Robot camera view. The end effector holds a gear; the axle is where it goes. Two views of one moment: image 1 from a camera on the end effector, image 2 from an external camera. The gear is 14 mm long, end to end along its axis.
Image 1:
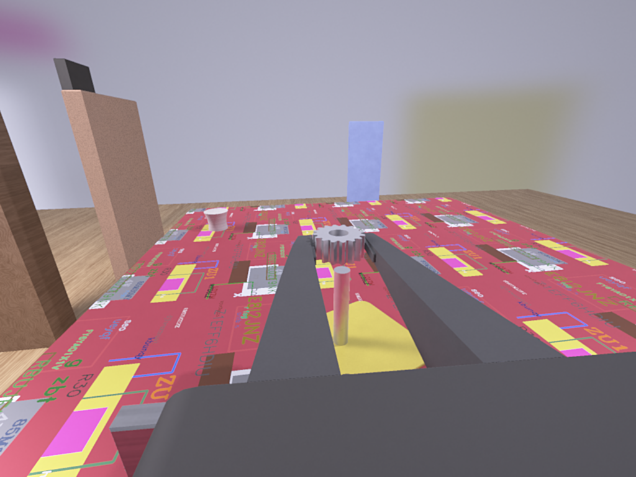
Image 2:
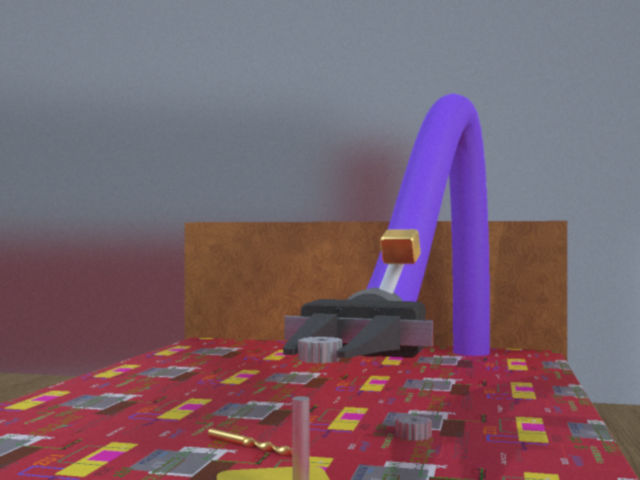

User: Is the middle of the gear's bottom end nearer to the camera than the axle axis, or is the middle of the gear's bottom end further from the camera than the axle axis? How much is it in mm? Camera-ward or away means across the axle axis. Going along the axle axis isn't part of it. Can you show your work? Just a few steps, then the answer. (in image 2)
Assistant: Image 2: lower end at (320, 359), axle at (300, 398)
Image 1: lower end at (338, 254), axle at (342, 269)
Let g be the gap along the axis, d the offset away from image 2's camera, and s the offset to the right in image 2
s ≈ 13.5 mm
In image 2 it looks 27.2 mm out along the axis: 0.98 g + 0.22 d = 27.2
In image 1 it looks 9.4 mm out along the axis: 0.89 g - 0.4 d - 0.21 s = 9.4
Solving: g = 23.1 mm, d = 20.8 mm
Answer: Further, 20.8 mm

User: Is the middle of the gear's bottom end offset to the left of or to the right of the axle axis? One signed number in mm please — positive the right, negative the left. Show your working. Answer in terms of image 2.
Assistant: Lower end at (320, 359), axle at (300, 398)
Gap along the axis ≈ 23.2 mm
Pushed straight on, it lands at (320, 391)
Its miss has a component of 19.2 px to the right
Scale that way ≈ 1.43 px/mm
Offset = 19.2 / 1.43 = 13.4 mm
Answer: 13.4
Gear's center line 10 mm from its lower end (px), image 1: (338, 239)
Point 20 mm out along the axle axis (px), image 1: (342, 244)
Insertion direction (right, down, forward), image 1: [0.01, 0.93, 0.35]
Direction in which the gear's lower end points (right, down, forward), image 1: [0.01, 0.93, 0.35]
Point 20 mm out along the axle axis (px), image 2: (300, 369)
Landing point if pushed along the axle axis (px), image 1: (337, 287)
